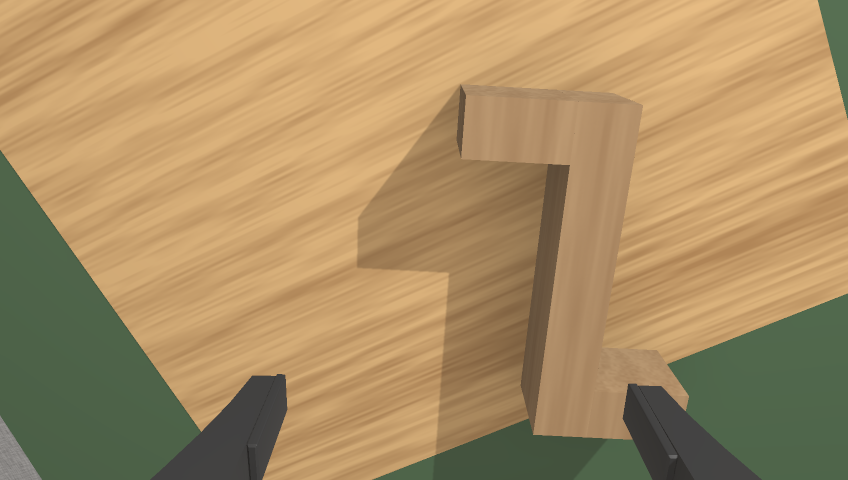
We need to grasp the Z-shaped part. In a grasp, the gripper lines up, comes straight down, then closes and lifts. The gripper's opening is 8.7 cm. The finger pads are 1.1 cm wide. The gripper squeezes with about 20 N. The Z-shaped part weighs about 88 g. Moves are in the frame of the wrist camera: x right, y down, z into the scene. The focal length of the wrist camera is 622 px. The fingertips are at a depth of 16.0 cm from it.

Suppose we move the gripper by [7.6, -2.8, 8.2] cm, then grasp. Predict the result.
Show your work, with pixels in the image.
Open fingertips: [528, 268] and [751, 274]
Their height above the table: 1.4 cm
Way in: clear.
The fingers overlap it by 2.1 cm from their tips.
Width at the pads: 2.0 cm
Once gripped, the pads press on it head-on.
Weight: about 88 g
Center of mass: [572, 267], 0.2 cm horizontally from the middle of where it's gripped
The pads can hold that.
Answer: It's held firmly, and lifts cleanly.

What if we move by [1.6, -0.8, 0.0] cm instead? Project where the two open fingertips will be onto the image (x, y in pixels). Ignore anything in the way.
[348, 358] and [686, 367]
